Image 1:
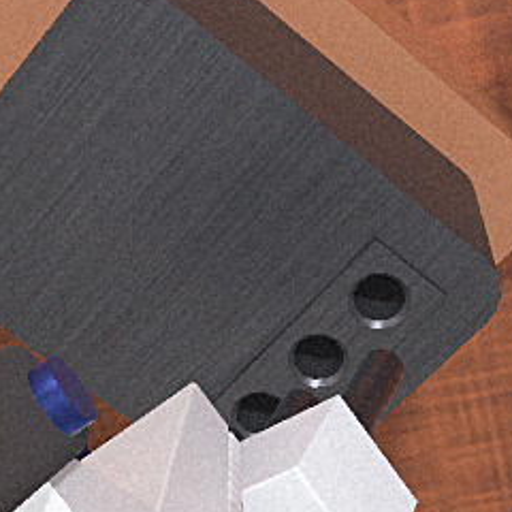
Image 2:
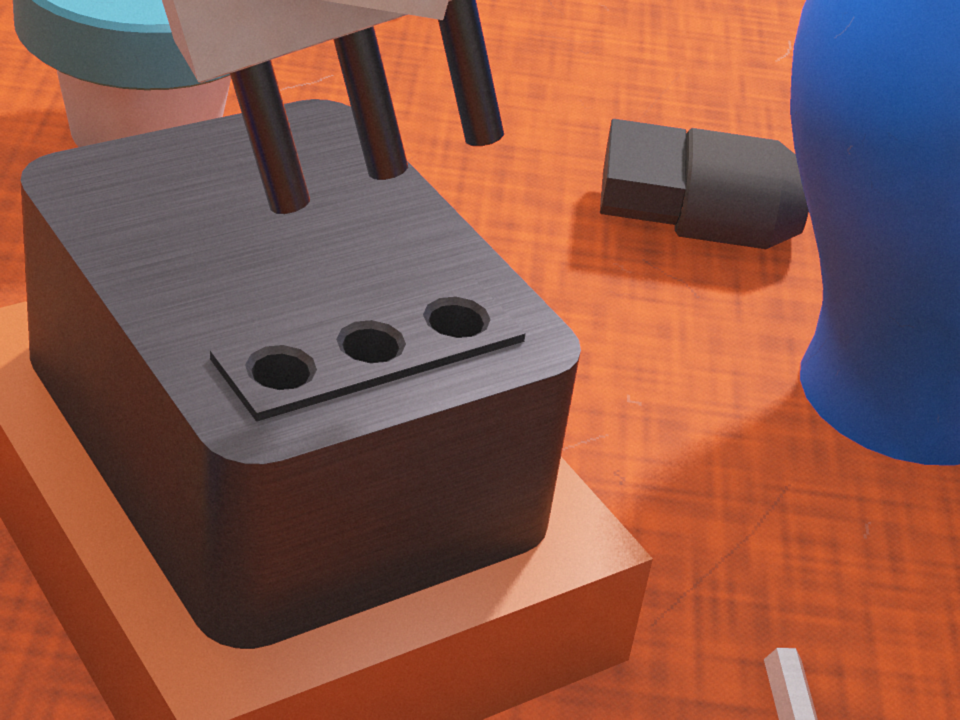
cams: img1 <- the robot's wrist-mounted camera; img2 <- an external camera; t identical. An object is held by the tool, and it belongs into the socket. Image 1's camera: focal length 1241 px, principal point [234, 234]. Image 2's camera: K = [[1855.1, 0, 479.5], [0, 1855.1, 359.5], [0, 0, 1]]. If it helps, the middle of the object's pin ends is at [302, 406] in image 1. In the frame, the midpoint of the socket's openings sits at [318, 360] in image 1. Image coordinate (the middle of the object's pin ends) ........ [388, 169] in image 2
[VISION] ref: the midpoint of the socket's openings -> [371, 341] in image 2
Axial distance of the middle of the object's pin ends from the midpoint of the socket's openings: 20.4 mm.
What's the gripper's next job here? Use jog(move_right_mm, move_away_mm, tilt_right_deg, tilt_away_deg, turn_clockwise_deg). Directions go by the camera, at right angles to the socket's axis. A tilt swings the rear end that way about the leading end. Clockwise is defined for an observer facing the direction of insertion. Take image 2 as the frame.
jog(-0.1, -6.2, 18, -5, -12)
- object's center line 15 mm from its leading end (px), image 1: [255, 480]
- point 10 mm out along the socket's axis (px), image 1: [317, 401]
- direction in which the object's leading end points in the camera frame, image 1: [0.38, -0.41, 0.83]
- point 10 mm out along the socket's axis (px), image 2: [377, 274]
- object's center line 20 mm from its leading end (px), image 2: [347, 10]
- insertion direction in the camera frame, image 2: [-0.11, 0.78, 0.62]
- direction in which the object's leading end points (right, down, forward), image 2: [0.19, 0.81, 0.55]
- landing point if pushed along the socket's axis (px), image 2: [375, 310]
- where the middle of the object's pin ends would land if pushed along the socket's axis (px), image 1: [305, 321]
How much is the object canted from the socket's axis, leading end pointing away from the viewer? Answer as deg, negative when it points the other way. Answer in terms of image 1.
-1.1
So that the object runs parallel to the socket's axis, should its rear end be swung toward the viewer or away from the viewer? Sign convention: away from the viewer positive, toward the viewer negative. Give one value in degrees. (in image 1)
-1.1
